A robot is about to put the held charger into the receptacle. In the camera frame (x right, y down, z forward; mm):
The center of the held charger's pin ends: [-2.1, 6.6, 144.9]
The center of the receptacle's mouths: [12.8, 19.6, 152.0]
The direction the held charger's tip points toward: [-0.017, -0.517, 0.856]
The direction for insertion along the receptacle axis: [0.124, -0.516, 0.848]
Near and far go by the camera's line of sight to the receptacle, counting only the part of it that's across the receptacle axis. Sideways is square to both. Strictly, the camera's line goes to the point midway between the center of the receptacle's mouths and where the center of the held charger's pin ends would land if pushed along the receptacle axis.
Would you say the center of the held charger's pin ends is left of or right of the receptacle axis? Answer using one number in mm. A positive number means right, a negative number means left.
-16.4
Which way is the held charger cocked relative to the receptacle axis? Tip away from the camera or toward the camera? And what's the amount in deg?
Away, 1 degree
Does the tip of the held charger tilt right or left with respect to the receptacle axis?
Left
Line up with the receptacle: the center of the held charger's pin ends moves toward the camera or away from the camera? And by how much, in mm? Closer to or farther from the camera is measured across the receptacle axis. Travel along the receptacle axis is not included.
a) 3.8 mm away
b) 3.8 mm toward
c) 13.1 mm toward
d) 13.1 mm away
d
